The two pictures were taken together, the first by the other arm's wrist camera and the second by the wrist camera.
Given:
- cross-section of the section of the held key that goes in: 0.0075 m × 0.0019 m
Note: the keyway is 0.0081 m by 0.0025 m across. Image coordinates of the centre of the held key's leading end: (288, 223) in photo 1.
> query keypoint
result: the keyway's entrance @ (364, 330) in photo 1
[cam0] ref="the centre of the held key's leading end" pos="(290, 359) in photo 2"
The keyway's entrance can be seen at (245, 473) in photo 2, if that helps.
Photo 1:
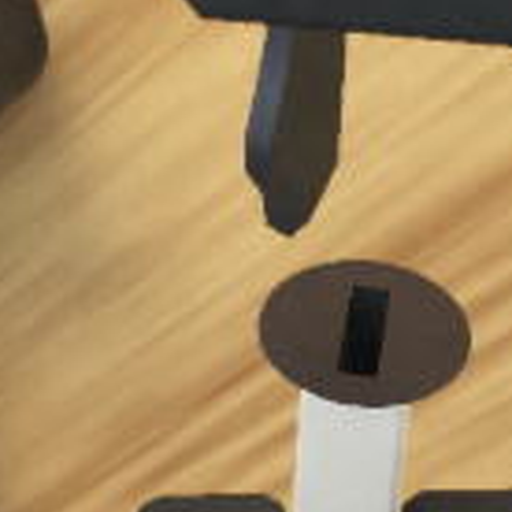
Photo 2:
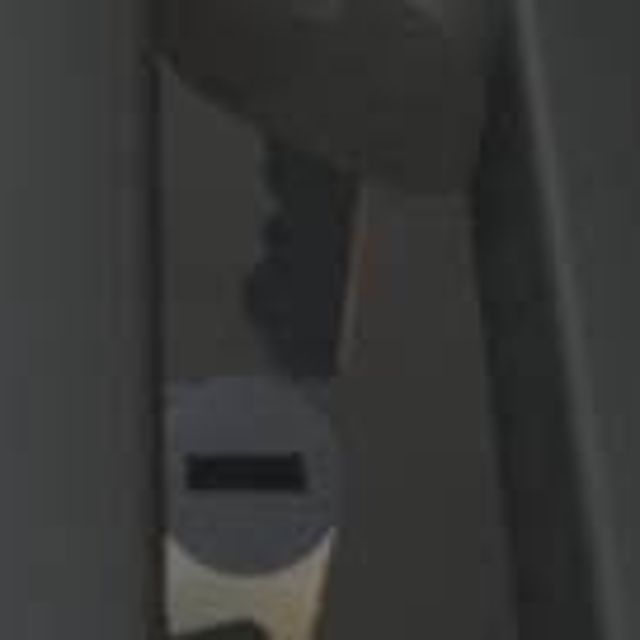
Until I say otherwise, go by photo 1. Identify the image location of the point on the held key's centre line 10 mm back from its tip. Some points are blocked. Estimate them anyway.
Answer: (295, 100)

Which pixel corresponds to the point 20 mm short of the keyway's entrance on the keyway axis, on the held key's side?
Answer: (386, 75)

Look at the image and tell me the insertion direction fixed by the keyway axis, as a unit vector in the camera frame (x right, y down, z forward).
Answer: [0.00, 0.80, 0.59]

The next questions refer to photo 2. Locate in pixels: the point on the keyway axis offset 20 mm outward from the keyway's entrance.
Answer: (265, 345)

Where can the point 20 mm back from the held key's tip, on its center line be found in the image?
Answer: (302, 221)

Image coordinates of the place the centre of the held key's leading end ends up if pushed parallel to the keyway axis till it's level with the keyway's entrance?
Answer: (284, 393)

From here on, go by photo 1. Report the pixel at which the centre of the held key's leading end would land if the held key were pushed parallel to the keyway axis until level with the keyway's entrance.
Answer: (285, 288)

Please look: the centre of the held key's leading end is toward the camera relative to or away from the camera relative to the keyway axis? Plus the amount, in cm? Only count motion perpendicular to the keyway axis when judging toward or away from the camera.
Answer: away, 0.34 cm

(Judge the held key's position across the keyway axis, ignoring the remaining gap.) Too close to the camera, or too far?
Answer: Too far.

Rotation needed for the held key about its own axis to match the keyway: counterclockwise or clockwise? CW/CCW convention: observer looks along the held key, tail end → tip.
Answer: counterclockwise

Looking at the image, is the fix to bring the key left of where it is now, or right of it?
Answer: The fix is to bring it right.

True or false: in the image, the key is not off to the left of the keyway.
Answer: False

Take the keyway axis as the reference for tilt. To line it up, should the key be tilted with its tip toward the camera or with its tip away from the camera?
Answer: Tilt it 2° with its tip toward the camera.

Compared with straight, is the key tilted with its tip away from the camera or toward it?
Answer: It's tilted with its tip away from the camera.

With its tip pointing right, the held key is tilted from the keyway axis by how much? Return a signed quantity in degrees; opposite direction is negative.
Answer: 0
